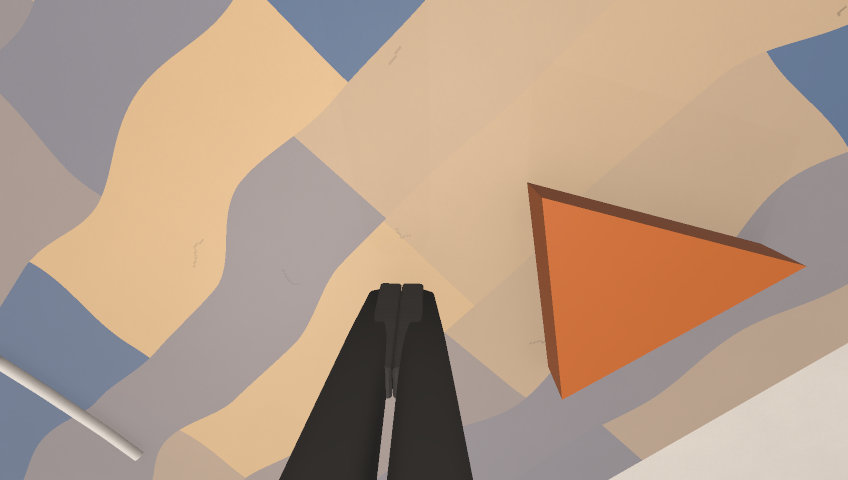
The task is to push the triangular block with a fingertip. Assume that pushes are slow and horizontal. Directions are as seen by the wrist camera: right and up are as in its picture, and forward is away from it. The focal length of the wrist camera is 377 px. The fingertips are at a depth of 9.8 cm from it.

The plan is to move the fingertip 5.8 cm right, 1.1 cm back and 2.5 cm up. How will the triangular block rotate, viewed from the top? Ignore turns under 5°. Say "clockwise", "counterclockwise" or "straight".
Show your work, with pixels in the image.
The push goes from [402, 295] to [653, 193].
In the image, it goes mostly right.
The center of mass is at [621, 283].
The push's line passes above the center of mass.
Pushing right, above the center of mass, turns it clockwise.
Answer: clockwise
